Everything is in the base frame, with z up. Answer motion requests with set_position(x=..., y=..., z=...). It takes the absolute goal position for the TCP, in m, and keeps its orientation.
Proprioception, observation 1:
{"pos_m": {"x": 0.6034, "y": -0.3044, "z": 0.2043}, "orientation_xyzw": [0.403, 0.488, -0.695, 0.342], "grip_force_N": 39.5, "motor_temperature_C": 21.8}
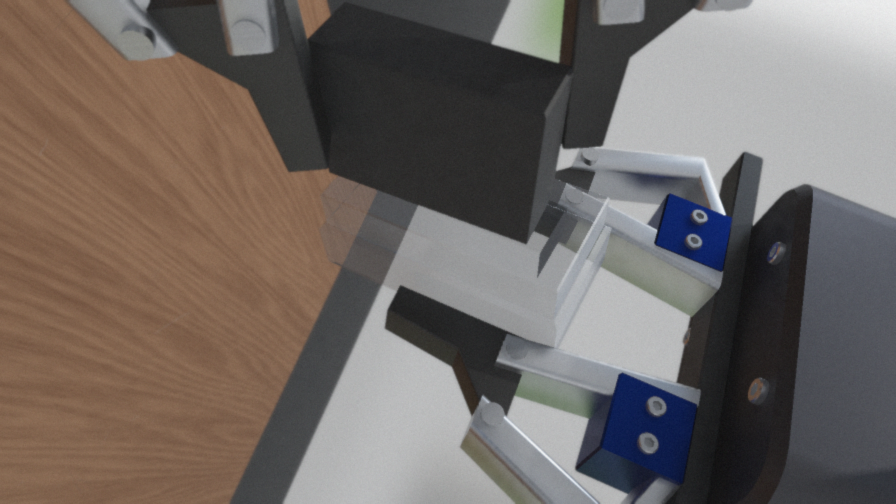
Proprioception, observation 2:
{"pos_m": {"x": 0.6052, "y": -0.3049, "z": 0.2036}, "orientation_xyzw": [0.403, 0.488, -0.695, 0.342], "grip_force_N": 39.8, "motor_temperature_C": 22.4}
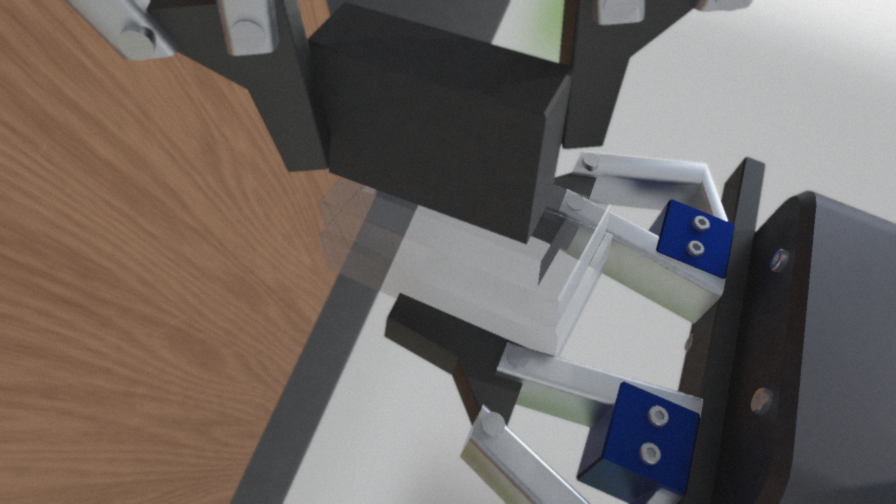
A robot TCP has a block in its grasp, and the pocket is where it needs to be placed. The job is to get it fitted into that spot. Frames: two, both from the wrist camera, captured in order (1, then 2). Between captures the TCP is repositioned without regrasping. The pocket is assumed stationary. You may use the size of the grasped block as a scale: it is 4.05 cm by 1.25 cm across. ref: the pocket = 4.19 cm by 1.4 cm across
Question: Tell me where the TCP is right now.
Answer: {"x": 0.6052, "y": -0.3049, "z": 0.2036}
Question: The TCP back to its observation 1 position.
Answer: set_position(x=0.6034, y=-0.3044, z=0.2043)
